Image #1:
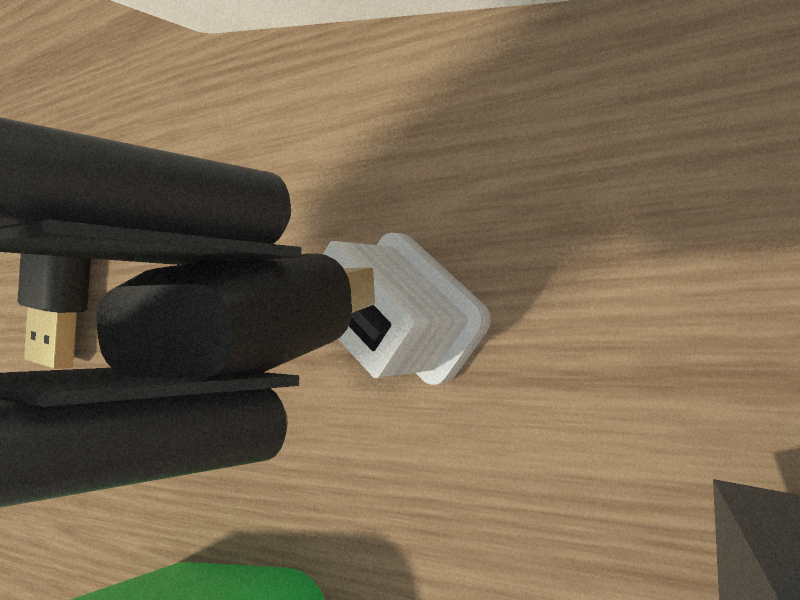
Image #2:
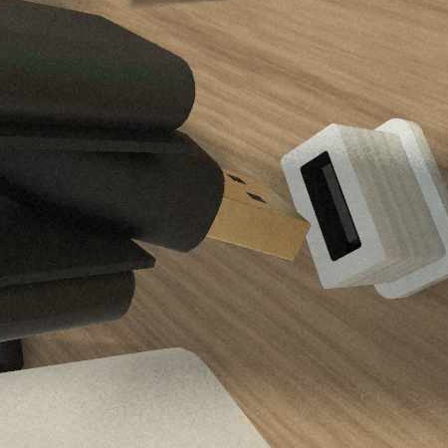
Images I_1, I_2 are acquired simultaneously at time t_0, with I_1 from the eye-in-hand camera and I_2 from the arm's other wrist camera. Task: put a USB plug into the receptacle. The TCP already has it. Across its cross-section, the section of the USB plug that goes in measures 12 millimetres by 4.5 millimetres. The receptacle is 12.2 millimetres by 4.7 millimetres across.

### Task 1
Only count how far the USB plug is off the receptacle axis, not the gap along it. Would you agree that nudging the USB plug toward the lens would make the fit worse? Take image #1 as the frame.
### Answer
Yes
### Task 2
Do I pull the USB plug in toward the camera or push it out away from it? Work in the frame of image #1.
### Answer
Push it out away from the camera, 1 mm.
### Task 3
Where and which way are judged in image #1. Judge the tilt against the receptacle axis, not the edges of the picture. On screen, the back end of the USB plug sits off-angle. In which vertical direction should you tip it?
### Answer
Up
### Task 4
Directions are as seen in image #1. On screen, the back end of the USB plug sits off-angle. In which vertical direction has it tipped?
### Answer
Down
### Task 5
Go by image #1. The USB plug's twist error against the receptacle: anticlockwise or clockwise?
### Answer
The twist error is anticlockwise.
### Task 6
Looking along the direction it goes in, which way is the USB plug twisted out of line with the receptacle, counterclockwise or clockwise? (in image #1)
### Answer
It's twisted 39° counterclockwise out of line.
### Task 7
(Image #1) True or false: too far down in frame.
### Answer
False
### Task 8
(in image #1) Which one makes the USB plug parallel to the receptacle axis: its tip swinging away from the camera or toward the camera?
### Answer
Toward
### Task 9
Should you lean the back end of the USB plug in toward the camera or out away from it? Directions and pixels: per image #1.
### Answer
away
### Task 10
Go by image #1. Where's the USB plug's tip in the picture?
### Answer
[328, 287]
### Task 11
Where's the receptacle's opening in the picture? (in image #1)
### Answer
[353, 308]
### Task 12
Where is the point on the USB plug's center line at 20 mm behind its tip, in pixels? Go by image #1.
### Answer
[244, 309]
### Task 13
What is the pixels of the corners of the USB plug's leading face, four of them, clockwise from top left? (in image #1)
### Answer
[282, 270], [373, 266], [376, 304], [285, 306]
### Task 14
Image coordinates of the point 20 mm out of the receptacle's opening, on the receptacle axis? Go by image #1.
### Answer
[235, 309]
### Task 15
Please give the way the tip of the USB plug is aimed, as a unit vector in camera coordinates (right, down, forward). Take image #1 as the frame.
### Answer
[0.32, -0.12, 0.94]
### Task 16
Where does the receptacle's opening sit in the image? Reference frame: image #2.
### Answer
[329, 205]
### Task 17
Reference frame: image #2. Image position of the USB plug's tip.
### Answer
[278, 220]
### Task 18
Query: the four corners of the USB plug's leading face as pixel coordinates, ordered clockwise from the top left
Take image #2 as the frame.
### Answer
[264, 182], [313, 224], [294, 262], [248, 215]
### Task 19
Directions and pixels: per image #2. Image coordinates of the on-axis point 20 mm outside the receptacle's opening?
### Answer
[200, 200]
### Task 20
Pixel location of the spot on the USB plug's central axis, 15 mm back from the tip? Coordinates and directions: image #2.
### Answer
[161, 182]
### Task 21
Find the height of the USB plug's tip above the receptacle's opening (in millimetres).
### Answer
6 mm
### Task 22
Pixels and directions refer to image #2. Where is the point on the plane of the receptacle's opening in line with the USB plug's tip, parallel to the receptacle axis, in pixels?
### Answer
[314, 220]
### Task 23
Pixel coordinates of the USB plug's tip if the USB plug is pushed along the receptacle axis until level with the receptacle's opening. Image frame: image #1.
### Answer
[360, 287]
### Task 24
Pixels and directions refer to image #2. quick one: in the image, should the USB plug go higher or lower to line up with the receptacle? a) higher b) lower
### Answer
a
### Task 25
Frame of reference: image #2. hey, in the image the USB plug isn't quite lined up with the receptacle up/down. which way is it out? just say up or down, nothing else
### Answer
down
